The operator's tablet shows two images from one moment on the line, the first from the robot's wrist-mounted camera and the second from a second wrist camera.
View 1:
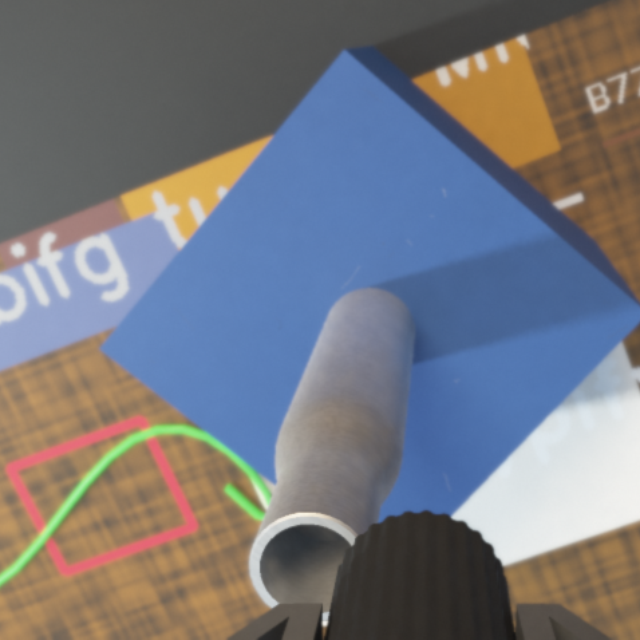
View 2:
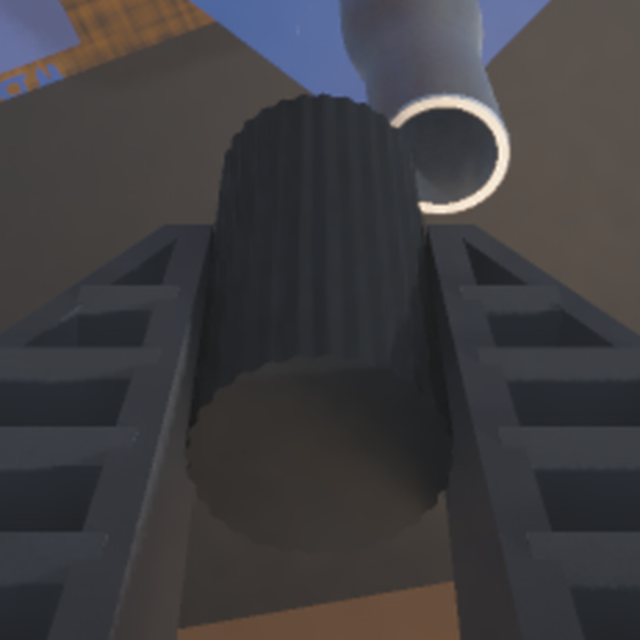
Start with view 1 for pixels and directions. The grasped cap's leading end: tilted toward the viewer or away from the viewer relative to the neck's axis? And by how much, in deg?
4° away
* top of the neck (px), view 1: [309, 569]
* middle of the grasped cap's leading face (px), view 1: [421, 591]
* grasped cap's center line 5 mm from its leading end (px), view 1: [420, 615]
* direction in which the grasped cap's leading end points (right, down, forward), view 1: [0.01, -0.16, 0.99]
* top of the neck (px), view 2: [442, 156]
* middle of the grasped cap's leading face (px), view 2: [318, 176]
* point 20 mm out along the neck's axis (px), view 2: [474, 287]
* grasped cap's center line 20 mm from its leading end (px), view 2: [319, 331]
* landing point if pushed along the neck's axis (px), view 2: [317, 155]
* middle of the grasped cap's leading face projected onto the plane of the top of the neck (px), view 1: [422, 573]
